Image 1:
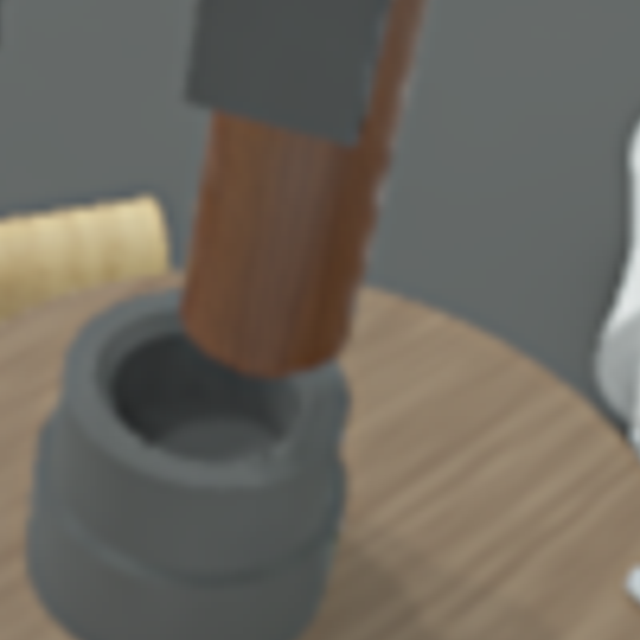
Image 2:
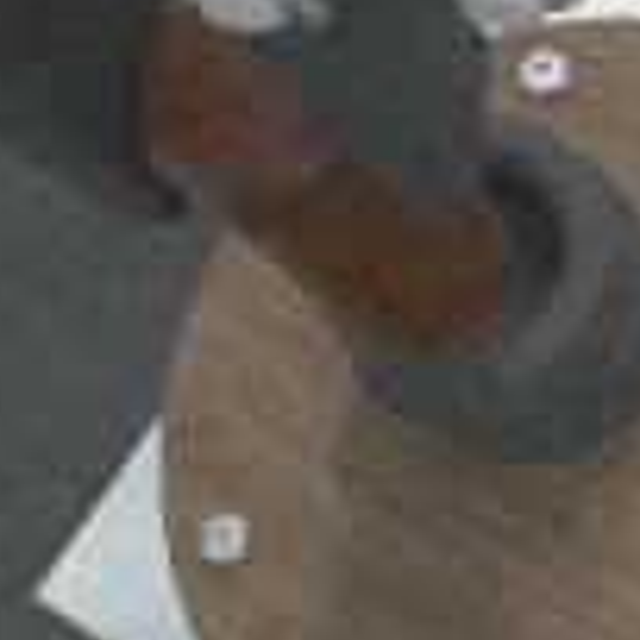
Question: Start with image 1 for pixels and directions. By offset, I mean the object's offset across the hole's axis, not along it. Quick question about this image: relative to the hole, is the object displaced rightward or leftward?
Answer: It's displaced rightward.
